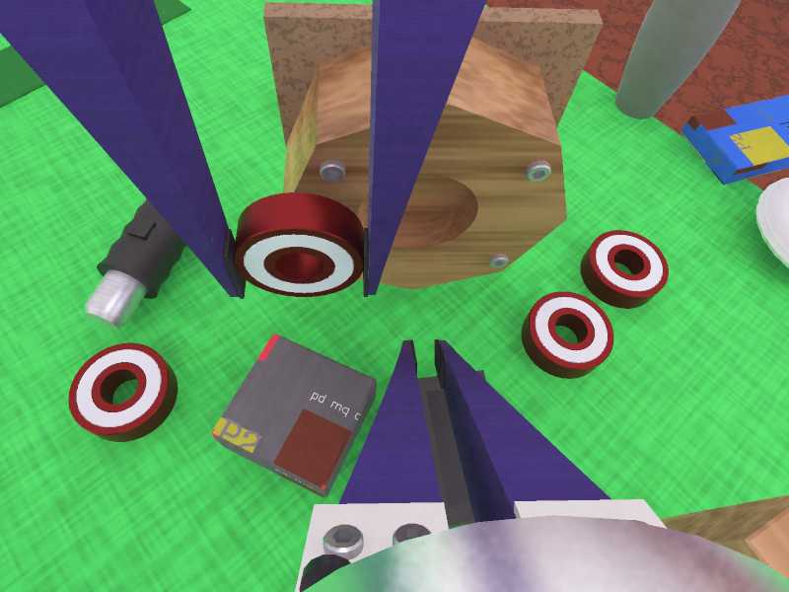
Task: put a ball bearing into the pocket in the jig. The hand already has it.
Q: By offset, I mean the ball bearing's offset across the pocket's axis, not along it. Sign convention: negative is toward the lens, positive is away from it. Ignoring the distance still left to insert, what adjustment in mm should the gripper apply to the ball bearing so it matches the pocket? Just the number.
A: 2.5
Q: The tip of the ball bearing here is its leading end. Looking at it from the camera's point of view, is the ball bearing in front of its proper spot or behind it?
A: front
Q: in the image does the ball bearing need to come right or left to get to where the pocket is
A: right
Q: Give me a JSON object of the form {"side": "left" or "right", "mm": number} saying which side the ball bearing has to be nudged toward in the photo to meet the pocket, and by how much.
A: {"side": "right", "mm": 31.4}
